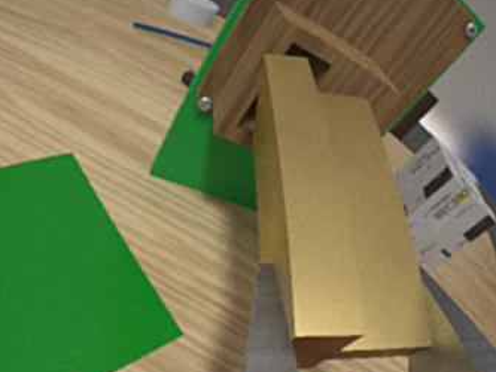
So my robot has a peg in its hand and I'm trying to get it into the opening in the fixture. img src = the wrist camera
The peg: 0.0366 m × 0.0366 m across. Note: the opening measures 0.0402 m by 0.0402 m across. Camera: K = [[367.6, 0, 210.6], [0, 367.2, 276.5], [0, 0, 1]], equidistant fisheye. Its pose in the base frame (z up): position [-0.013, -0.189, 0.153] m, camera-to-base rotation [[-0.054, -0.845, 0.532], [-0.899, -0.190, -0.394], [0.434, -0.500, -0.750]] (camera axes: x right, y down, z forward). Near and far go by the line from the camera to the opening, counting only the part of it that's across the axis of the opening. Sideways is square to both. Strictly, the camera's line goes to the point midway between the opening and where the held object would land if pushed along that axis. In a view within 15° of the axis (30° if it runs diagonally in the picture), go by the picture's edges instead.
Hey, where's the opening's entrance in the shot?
x=308, y=110
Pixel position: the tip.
x=312, y=104
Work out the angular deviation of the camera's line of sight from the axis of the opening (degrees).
33°
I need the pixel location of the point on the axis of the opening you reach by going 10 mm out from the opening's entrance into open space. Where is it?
x=313, y=124
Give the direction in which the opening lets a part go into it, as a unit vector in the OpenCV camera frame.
[0.00, -0.83, 0.55]
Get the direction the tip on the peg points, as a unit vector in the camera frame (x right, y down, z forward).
[0.02, -0.92, 0.40]
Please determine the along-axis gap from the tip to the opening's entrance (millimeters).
10.2 mm
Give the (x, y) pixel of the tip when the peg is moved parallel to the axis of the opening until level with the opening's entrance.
x=306, y=90
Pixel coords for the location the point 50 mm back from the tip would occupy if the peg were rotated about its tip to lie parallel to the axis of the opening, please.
x=352, y=209
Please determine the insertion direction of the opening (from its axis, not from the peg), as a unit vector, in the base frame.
[1.00, -0.06, 0.00]
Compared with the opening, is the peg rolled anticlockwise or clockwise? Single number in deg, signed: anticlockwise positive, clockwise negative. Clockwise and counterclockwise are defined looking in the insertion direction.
+25
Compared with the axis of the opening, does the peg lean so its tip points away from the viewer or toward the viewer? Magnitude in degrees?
toward, 9°
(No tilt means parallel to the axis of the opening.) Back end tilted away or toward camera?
away
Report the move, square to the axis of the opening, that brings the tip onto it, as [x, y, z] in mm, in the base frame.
[-0.3, -5.7, -6.8]
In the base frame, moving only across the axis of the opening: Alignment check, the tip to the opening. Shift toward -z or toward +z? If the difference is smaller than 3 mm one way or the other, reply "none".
-z
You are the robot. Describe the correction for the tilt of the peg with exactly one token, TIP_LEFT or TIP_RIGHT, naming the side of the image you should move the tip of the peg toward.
TIP_LEFT
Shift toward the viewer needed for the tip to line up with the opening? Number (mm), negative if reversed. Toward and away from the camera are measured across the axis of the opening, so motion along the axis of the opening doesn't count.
-8.6
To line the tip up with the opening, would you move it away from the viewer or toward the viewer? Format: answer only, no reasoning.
away
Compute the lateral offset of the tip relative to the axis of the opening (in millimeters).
8.8 mm
